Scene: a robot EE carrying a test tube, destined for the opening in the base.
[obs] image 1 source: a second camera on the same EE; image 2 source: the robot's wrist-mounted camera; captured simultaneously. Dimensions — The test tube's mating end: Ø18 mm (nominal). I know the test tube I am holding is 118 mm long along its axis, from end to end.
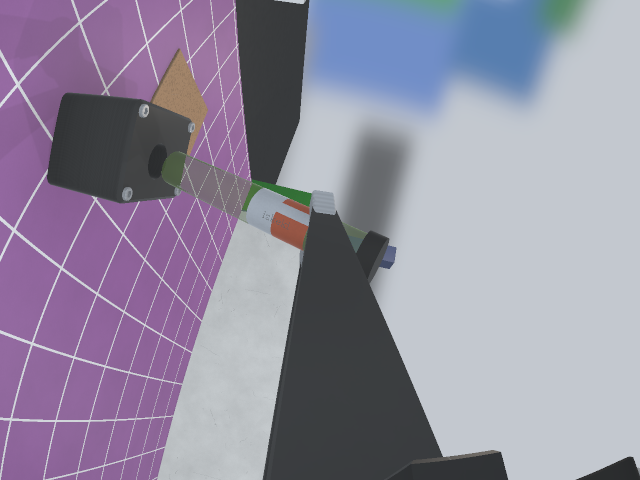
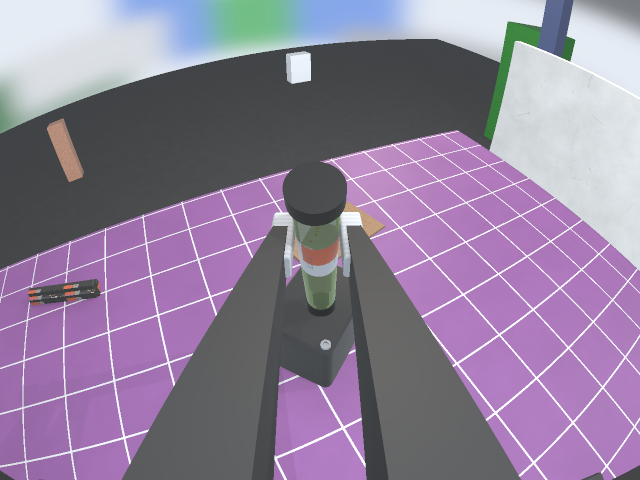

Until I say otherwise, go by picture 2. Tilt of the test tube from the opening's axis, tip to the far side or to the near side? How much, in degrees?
19 degrees to the far side
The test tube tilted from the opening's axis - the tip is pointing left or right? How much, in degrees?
1 degree right
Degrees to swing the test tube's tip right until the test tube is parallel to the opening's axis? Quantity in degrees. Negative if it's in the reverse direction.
-1
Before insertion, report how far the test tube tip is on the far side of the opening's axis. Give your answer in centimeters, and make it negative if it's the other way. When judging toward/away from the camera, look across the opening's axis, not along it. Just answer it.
-0.24
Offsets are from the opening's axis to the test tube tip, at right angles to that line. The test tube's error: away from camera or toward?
Toward the camera.
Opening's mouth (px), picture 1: (157, 161)
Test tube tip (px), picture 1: (173, 167)
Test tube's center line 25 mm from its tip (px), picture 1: (205, 182)
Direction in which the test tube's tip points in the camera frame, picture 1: [-0.87, -0.41, 0.28]
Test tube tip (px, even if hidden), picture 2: (320, 296)
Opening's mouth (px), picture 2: (320, 304)
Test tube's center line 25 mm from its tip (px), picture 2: (320, 283)
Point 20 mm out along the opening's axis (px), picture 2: (320, 285)
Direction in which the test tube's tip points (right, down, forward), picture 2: [0.01, 0.46, 0.89]
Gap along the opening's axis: 1.14 cm
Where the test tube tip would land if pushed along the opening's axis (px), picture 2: (321, 307)
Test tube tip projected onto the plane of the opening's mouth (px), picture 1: (155, 163)
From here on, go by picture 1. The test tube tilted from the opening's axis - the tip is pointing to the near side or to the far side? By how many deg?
17 degrees to the far side
